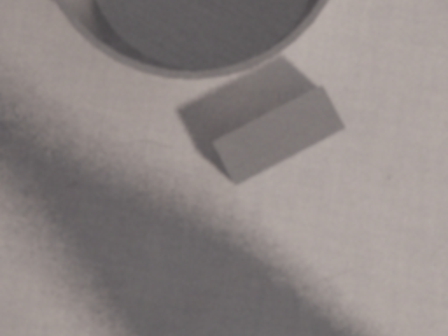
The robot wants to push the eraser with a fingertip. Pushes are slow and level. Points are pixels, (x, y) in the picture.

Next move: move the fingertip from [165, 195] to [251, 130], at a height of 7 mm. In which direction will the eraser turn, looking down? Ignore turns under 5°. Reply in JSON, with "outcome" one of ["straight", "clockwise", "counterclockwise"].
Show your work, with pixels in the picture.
In the picture, it goes mostly right.
The center of mass is at [279, 136].
The push's line passes above the center of mass.
Pushing right, above the center of mass, turns it clockwise.
Answer: {"outcome": "clockwise"}
